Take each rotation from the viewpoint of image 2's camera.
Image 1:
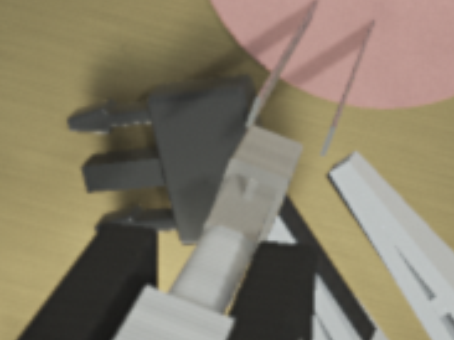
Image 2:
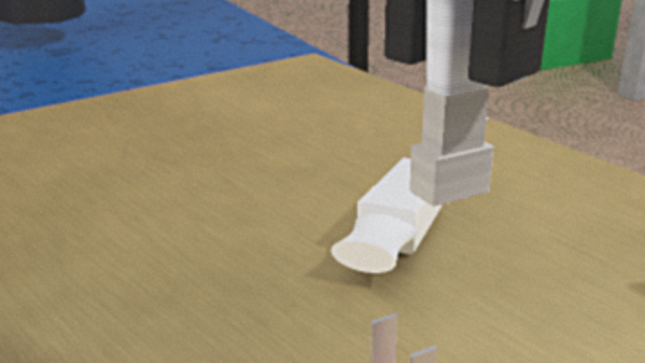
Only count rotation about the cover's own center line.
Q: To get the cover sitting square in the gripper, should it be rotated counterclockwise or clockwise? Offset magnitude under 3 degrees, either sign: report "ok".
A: Counterclockwise
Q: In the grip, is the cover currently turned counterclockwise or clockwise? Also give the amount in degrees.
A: Clockwise, 17 degrees
